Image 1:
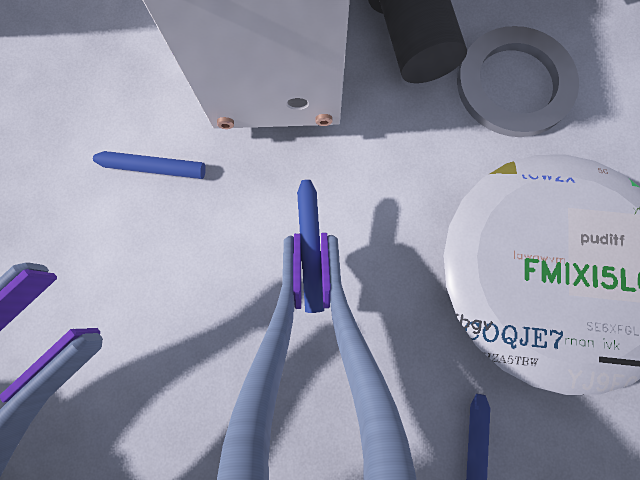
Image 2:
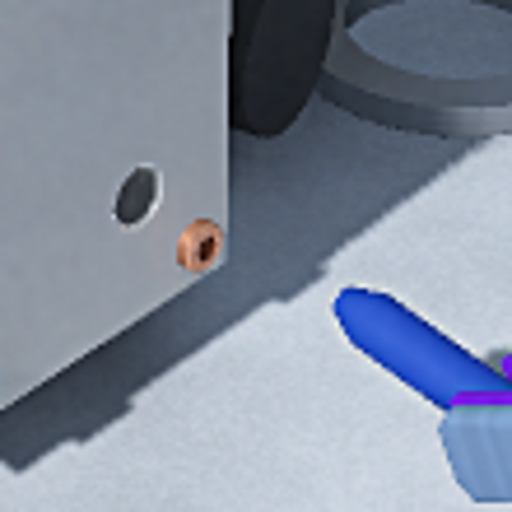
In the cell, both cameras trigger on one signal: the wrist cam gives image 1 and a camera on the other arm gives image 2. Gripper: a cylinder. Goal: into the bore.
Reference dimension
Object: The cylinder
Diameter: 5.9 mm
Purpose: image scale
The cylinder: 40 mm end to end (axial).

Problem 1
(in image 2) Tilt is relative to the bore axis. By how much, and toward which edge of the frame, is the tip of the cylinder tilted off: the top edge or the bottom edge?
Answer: 7.5° toward the top edge
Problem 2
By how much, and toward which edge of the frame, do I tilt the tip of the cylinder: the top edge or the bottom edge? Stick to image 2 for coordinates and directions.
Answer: 7.5° toward the bottom edge
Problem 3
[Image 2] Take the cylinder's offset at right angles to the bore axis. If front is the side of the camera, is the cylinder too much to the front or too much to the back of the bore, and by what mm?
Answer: Too much to the back, 2.3 mm.
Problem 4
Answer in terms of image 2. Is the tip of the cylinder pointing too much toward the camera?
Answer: Yes
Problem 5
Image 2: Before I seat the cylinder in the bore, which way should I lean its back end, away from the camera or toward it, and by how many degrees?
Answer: Toward the camera, by 10.0 degrees.
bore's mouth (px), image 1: (297, 104)
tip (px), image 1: (306, 180)
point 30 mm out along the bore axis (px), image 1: (299, 196)
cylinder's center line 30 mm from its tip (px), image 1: (312, 279)
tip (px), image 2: (341, 298)
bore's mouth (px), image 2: (139, 198)
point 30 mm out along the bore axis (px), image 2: (373, 322)
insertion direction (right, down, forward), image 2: [-0.76, -0.47, 0.45]
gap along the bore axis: 24.5 mm
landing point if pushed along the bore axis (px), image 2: (153, 199)
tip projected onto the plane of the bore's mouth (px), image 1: (304, 105)
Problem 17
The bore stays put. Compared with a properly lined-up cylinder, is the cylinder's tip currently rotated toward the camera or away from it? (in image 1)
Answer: The tip is rotated 12.2° toward the camera.
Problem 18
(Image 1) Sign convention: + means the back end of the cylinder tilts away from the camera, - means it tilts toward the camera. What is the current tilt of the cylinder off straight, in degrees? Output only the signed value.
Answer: +12.2
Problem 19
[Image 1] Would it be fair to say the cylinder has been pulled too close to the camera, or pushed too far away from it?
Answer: pushed
